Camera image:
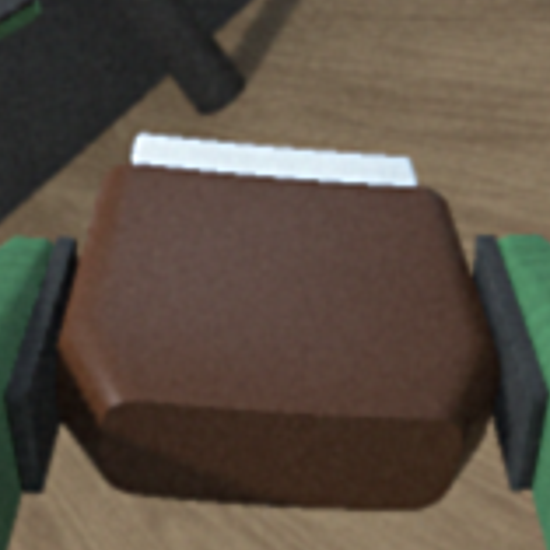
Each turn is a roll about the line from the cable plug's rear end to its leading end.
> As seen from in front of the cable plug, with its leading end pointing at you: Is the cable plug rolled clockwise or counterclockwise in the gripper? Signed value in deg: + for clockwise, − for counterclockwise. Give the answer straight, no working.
-7

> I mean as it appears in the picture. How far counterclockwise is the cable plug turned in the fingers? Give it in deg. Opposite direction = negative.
-7
